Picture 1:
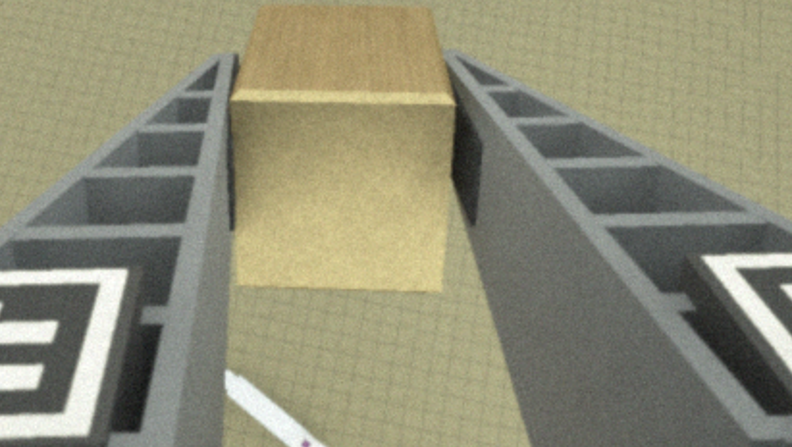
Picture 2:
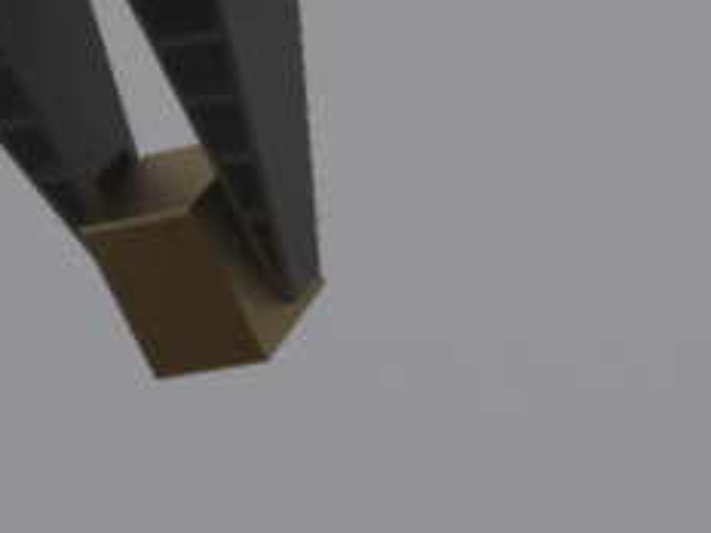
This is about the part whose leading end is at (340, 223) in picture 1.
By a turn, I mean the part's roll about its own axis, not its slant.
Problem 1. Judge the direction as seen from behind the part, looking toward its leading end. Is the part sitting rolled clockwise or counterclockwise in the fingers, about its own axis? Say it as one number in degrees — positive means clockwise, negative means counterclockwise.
5

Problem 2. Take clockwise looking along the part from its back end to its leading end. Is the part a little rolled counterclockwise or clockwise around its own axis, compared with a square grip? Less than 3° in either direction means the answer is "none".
Clockwise

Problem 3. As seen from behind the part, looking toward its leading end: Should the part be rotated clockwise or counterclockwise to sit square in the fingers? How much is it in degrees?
5° counterclockwise
